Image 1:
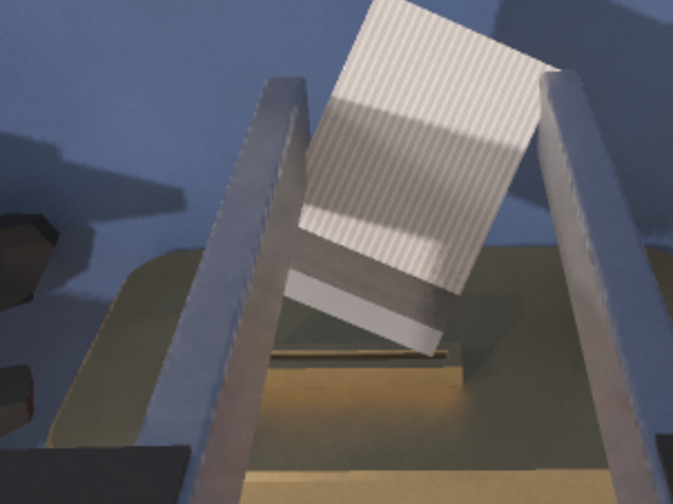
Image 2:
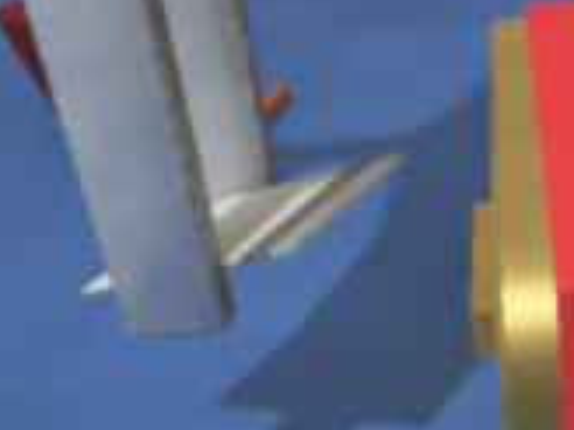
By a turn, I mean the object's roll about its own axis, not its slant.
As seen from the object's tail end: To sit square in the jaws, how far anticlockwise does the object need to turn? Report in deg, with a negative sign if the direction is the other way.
-5

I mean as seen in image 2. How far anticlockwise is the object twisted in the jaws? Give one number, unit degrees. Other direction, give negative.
-5

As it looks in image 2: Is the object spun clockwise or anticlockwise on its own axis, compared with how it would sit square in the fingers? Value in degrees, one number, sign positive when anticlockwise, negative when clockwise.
-5
